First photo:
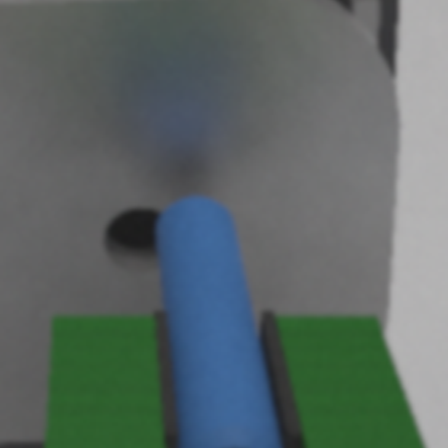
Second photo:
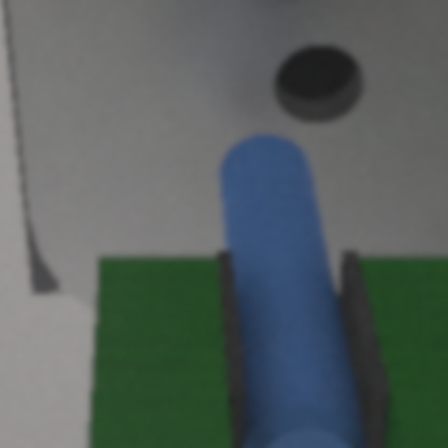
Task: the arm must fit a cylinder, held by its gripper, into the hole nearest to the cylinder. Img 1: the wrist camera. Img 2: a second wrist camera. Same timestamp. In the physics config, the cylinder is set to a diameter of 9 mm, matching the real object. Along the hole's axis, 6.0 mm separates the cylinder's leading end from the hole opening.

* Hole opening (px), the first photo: [141, 239]
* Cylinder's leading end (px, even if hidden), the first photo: [194, 225]
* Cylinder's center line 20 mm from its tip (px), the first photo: [211, 336]
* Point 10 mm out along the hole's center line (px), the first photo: [144, 288]
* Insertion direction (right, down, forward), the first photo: [0.00, -0.39, 0.92]
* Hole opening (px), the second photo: [318, 84]
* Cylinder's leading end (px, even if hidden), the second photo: [264, 167]
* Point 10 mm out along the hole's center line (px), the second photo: [331, 137]
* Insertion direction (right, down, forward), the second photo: [0.00, -0.39, 0.92]
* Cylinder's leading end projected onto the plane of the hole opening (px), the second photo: [259, 134]
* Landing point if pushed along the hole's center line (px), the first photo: [190, 198]
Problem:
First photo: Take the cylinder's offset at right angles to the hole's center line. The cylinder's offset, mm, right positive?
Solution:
6.5 mm
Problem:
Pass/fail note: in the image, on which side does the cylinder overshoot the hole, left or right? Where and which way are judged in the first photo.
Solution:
Right
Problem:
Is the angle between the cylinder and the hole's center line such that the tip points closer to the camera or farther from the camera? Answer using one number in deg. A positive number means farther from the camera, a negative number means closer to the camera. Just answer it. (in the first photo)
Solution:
0
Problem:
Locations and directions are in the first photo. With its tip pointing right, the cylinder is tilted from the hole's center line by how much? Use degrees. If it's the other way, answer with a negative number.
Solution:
0
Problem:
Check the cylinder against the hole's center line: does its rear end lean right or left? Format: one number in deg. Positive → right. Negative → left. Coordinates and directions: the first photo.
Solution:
0
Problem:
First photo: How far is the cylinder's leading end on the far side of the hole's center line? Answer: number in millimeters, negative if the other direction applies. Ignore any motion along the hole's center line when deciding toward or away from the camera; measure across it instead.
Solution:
-5.1
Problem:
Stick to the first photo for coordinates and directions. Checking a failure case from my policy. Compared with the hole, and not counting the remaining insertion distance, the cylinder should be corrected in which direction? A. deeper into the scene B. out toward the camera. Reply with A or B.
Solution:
A
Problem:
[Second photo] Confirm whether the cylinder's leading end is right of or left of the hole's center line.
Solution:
Left
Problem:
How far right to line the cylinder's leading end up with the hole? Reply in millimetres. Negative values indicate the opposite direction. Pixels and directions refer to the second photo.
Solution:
+6.9
